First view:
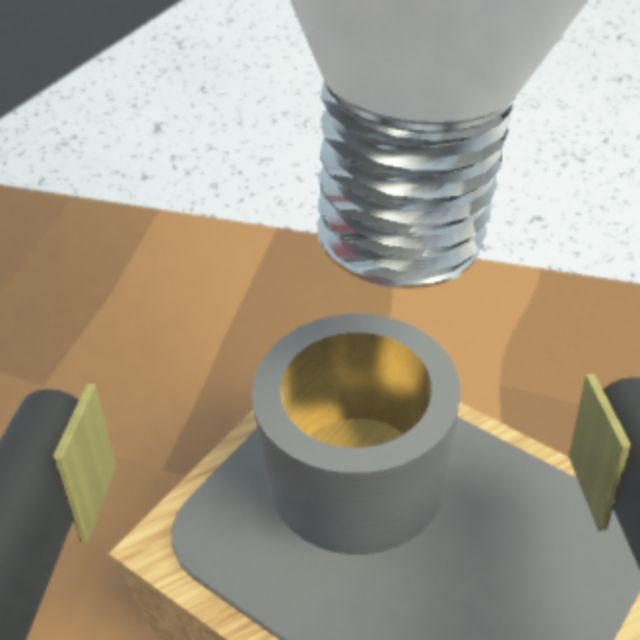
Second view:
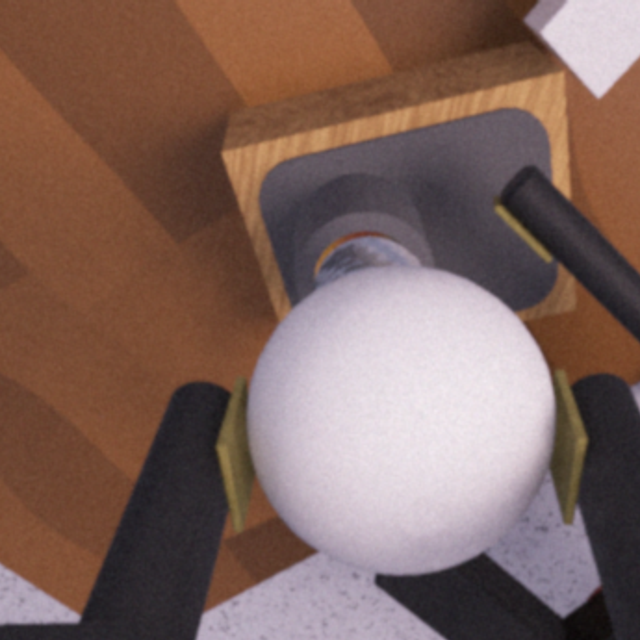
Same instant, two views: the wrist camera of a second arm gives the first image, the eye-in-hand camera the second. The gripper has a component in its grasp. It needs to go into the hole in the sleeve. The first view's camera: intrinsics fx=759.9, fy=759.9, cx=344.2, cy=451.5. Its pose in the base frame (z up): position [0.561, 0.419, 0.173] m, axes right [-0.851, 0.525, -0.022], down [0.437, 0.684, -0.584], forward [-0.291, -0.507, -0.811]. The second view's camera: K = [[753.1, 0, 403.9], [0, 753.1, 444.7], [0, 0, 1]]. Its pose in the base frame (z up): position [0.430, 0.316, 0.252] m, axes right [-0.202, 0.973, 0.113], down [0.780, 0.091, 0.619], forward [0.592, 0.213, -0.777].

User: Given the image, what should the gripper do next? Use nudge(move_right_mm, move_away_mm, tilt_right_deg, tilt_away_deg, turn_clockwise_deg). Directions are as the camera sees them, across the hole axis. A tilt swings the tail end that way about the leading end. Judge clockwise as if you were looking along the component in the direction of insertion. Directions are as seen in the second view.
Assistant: nudge(-0.4, 10.5, -2, 4, 0)
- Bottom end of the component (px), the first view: [399, 238]
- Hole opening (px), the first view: [355, 386]
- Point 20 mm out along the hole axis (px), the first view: [354, 302]
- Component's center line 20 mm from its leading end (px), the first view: [415, 113]
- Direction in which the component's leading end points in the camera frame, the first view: [-0.05, 0.61, 0.79]
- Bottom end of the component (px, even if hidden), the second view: [369, 288]
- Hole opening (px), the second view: [365, 280]
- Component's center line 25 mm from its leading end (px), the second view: [381, 337]
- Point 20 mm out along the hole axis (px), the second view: [372, 317]
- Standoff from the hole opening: 26 mm
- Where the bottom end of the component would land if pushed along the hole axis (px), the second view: [361, 242]
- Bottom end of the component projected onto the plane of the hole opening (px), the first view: [394, 353]
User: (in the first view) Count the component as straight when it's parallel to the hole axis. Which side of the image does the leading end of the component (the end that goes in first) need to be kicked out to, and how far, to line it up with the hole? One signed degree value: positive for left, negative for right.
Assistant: -4°
